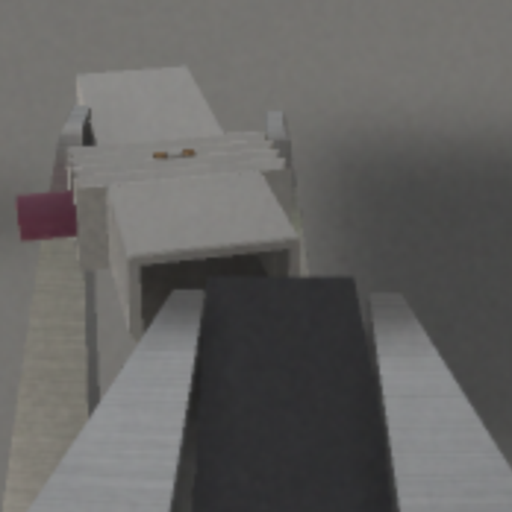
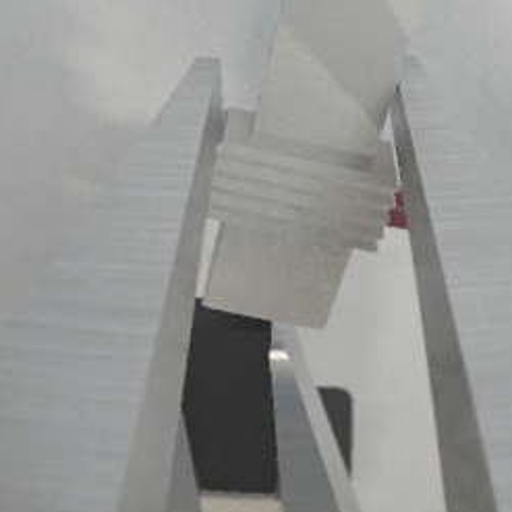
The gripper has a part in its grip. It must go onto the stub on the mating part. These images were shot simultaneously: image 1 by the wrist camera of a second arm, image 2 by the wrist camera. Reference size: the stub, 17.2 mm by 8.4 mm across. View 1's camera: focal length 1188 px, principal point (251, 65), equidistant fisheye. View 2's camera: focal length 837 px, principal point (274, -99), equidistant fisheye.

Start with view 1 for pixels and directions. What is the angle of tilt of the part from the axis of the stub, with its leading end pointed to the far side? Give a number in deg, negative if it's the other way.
4

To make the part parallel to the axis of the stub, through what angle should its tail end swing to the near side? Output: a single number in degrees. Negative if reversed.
-4

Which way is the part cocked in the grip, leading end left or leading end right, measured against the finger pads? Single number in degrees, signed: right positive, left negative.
14

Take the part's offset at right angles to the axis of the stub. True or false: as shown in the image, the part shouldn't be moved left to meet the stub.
True

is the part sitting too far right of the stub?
no

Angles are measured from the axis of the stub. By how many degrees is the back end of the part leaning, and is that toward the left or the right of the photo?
14°, toward the left.

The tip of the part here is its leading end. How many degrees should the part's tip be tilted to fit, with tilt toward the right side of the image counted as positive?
-14°
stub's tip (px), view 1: (280, 307)
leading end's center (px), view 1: (215, 291)
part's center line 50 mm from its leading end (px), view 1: (149, 131)
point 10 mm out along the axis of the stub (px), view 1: (278, 270)
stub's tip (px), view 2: (223, 313)
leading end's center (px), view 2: (265, 296)
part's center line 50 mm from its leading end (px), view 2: (337, 50)
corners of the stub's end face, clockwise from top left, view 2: (180, 296), (272, 300), (269, 331), (173, 326)
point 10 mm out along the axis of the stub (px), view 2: (220, 274)
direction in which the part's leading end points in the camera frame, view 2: [-0.22, 0.95, 0.23]
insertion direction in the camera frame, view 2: [0.02, 0.96, 0.29]
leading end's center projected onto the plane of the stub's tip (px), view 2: (266, 317)
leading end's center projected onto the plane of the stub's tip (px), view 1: (214, 312)

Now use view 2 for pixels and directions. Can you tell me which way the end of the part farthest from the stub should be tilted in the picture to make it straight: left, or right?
Left
